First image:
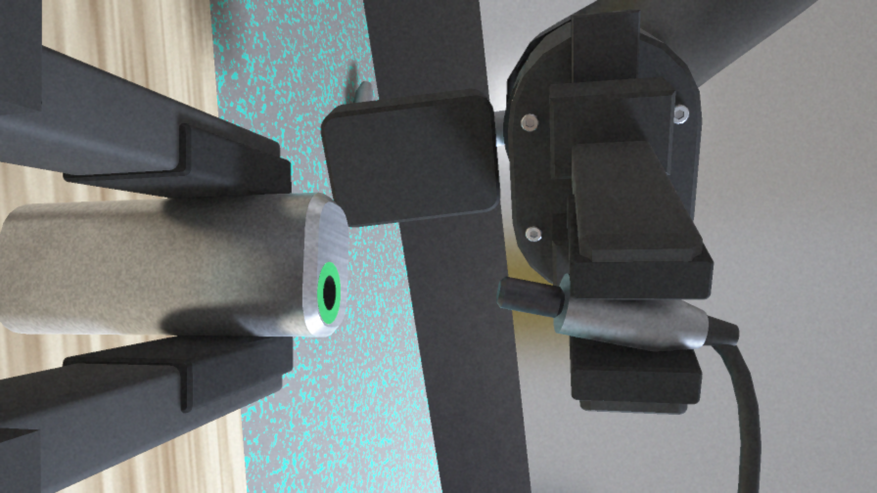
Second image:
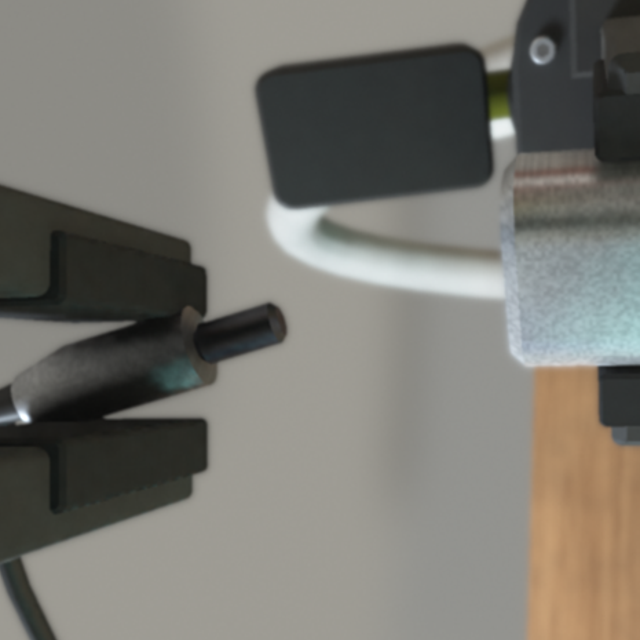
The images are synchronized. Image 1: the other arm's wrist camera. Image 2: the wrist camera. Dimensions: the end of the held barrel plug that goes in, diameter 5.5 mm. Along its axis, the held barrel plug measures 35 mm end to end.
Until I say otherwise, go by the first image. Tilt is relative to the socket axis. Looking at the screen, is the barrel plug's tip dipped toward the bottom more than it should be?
No
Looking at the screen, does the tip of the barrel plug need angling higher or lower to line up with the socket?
Lower
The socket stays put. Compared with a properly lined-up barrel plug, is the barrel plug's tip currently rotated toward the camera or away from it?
The tip is rotated 12° toward the camera.
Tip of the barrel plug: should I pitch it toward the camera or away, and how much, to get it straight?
Away, 12°
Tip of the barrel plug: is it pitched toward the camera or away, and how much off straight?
Toward, 12°
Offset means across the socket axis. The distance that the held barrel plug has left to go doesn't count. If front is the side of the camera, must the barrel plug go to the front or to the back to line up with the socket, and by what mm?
To the front, 6.4 mm.
